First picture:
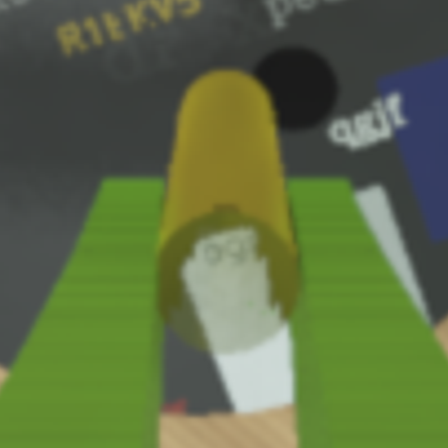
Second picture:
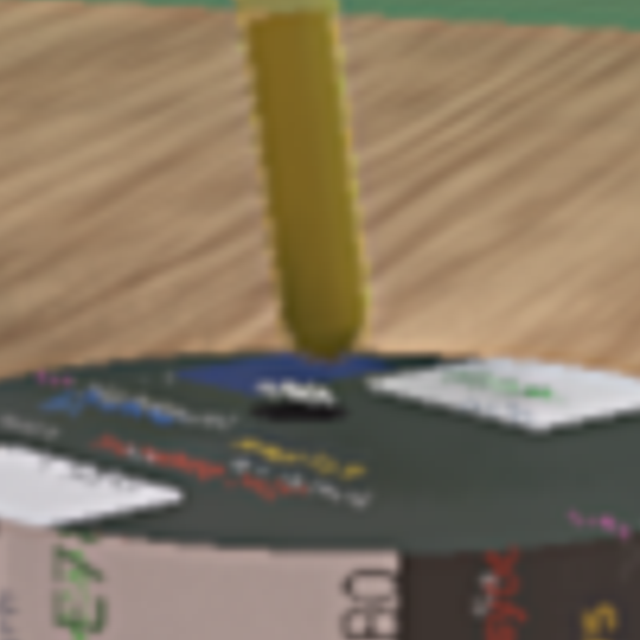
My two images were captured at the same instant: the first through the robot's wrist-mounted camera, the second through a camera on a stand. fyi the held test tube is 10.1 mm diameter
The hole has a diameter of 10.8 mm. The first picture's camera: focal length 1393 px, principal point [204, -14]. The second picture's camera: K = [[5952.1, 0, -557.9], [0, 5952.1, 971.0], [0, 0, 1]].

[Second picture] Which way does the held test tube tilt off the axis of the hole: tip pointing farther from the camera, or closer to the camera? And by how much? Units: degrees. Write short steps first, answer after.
If it were straight, the held test tube would be seen about 78° from end-on
It's seen about 79° from end-on
Its tail end leans 79 - 78 = 1° farther from the camera, so its tip points closer to the camera
Final answer: Closer, 1 degree

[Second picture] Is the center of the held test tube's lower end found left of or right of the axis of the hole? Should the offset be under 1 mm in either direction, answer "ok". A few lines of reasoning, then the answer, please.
Tip at [330, 364], hole at [298, 412]
Gap along the axis ≈ 6.7 mm
Pushed straight in, it lands at [328, 427]
Its miss has a component of 30.2 px right
Scale that way ≈ 9.51 px/mm
Offset = 30.2 / 9.51 = 3.2 mm
Final answer: Right

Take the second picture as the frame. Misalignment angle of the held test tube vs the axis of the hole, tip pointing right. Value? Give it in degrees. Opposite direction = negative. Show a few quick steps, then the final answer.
Tip at [330, 364]
30 mm back along its center line: [295, 82]
If it were straight, that would be at [338, 80]
The difference has a component of 42.7 px left
At about 9.73 px/mm, that's 42.7 / 9.73 = 4.4 mm
Its tail end leans asin(4.4 / 30) = 8° that way, so its tip points right
Final answer: +8

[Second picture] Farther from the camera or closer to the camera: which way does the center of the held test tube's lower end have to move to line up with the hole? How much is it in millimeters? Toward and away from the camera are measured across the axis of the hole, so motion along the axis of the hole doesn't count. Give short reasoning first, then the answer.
The second picture: tip at [330, 364], hole at [298, 412]
The first picture: tip at [226, 106], hole at [293, 89]
Let g be the gap along the axis, d the offset away from the second picture's camera, and s the offset to the right in the second picture
s ≈ 3.2 mm
In the second picture it looks 5.1 mm out along the axis: 0.98 g + 0.22 d = 5.1
In the first picture it looks -7.5 mm across the axis (right is positive): 0.95 d - 0.31 s = -7.5
Solving: g = 6.7 mm, d = -6.9 mm
Final answer: Farther, 6.9 mm
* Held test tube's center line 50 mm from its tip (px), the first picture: [225, 222]
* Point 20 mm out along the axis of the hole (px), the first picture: [287, 145]
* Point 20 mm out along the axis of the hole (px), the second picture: [303, 227]
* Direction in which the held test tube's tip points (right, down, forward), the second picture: [0.16, 0.95, 0.27]
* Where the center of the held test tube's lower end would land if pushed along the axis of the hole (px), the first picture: [230, 89]

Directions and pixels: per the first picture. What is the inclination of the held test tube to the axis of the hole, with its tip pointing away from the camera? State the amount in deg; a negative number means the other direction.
+8

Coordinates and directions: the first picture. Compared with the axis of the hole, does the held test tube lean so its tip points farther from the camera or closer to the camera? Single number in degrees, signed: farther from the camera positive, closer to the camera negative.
+8
